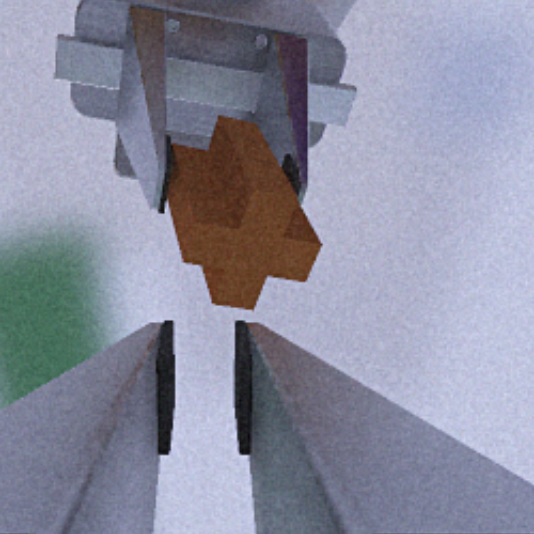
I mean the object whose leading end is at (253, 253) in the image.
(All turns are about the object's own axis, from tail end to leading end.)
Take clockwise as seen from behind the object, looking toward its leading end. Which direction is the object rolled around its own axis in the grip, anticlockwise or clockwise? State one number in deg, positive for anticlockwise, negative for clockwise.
5
